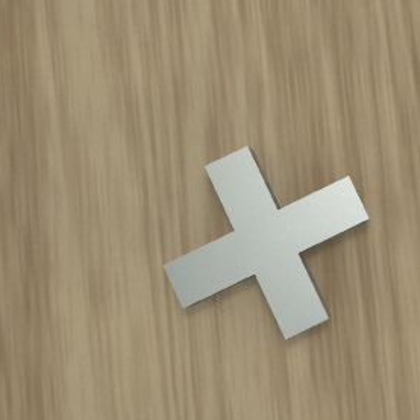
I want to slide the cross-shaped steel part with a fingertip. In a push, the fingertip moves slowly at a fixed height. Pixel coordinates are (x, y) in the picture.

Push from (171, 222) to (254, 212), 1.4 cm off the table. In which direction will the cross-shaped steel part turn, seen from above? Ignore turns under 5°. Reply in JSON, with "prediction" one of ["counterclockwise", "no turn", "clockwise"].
{"prediction": "clockwise"}
